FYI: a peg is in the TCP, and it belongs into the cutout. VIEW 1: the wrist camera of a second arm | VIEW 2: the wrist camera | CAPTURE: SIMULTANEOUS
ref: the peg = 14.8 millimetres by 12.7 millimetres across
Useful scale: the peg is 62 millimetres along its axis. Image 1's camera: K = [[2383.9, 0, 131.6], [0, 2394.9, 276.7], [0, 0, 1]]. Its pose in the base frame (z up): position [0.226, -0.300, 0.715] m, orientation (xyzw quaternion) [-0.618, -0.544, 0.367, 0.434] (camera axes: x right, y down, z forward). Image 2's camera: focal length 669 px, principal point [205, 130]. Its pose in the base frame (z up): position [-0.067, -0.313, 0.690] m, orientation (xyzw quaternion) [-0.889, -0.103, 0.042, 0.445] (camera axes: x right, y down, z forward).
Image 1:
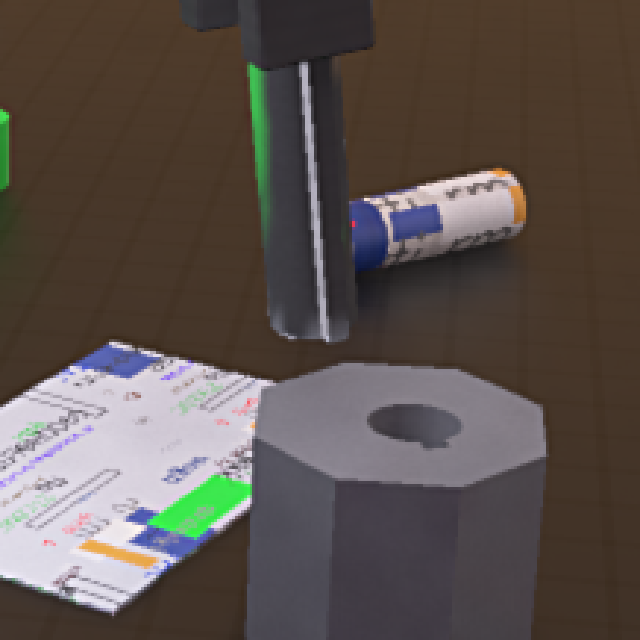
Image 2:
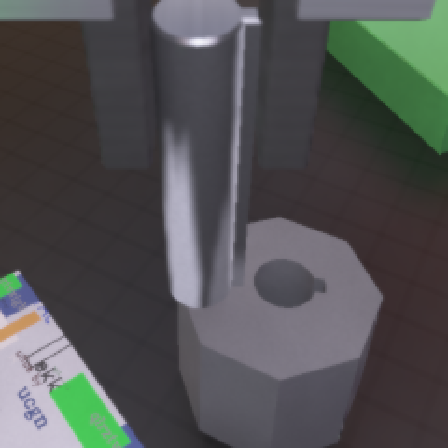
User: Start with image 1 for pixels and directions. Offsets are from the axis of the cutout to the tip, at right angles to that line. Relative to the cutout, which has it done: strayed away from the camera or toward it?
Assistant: away

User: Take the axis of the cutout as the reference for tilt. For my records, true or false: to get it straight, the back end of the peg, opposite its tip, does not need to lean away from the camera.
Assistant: False

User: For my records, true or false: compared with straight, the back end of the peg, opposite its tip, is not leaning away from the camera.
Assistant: True

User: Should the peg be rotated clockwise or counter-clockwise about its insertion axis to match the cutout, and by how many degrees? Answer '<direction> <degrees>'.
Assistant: clockwise 5.1

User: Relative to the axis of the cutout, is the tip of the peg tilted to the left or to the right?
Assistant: Right

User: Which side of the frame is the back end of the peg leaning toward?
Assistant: Left

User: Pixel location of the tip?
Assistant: [314, 322]

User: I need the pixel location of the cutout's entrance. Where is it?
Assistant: [414, 422]

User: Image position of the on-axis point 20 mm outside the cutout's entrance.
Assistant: [423, 288]

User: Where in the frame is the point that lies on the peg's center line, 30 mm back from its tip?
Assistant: [298, 125]

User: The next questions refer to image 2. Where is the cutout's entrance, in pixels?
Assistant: [284, 282]

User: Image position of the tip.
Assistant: [200, 280]

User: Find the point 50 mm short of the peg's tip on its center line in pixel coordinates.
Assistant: [198, 85]

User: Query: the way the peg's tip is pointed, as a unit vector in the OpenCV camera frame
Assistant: [0.00, 0.72, 0.69]

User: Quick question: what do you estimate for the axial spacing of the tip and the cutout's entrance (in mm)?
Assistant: 9.0 mm

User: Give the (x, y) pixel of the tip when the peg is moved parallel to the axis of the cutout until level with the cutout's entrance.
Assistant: [199, 310]

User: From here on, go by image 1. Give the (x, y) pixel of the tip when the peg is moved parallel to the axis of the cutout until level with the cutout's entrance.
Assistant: [311, 380]
